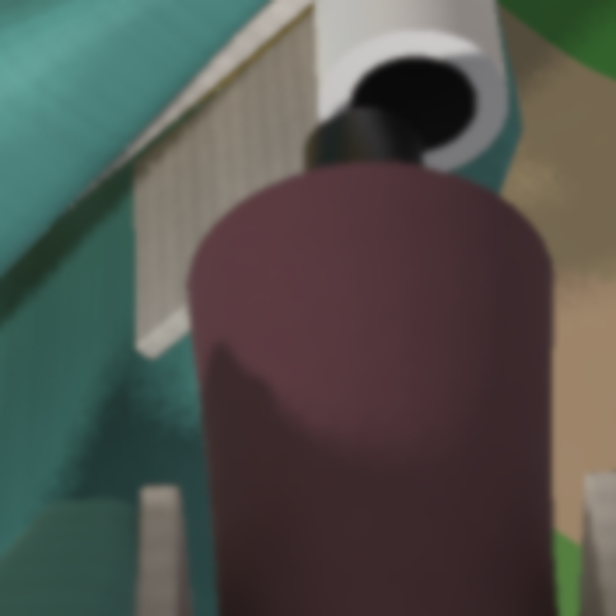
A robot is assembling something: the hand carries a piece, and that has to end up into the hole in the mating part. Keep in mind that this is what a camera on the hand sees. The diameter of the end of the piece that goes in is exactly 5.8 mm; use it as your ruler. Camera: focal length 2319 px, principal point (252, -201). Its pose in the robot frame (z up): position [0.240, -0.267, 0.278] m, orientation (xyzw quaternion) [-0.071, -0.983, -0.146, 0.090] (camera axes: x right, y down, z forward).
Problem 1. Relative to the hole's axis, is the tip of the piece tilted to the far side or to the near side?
near side
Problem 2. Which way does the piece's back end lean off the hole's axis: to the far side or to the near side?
far side
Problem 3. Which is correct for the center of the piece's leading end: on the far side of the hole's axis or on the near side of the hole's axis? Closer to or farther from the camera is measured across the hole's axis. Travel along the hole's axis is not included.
far side
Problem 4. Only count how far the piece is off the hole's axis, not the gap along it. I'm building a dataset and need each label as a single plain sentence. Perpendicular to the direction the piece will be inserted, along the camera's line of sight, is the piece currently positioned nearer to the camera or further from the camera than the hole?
It is positioned further from the camera.
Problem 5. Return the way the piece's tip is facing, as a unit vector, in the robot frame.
[-0.22, -0.32, -0.92]
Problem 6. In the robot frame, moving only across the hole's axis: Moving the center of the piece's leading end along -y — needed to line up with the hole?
yes
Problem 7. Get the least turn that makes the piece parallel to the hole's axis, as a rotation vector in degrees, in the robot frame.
[4, 0, -1]
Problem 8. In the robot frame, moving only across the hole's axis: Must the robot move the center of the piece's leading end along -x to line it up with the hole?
yes
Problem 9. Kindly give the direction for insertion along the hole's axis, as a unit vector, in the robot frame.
[-0.22, -0.26, -0.94]
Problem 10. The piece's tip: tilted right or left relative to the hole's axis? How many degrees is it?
right, 0.3°
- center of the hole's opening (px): (413, 105)
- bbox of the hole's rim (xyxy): [348, 54, 478, 154]
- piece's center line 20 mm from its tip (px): (381, 496)
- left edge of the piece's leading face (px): (302, 153)
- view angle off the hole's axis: 40.4°
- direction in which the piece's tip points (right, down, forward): [0.00, -0.60, 0.80]
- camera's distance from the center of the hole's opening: 11.4 cm
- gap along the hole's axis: 2 mm
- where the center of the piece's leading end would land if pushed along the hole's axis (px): (361, 124)
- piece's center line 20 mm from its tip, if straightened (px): (382, 474)
